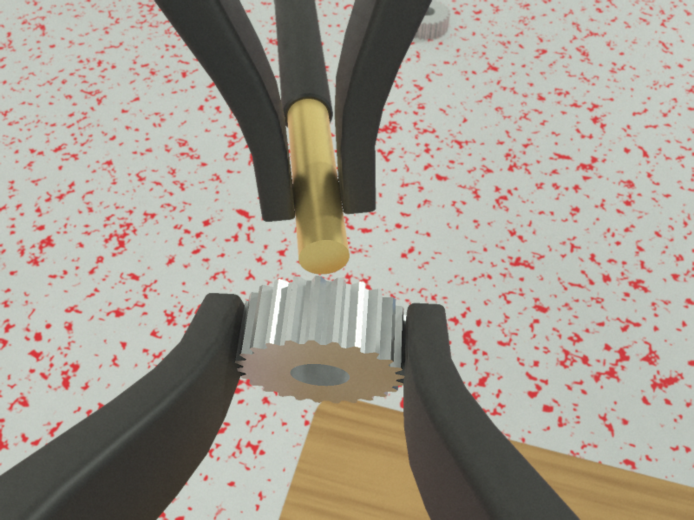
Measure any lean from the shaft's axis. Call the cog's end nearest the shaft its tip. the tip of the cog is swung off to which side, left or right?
right
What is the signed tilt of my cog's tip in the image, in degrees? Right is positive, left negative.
11°
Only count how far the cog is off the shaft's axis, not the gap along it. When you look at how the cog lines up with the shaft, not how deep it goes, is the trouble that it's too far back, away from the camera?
Yes
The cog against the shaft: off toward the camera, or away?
away
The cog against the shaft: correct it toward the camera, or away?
toward the camera
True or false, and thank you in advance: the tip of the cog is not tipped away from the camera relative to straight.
True
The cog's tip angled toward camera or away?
toward
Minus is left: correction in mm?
1.0 mm
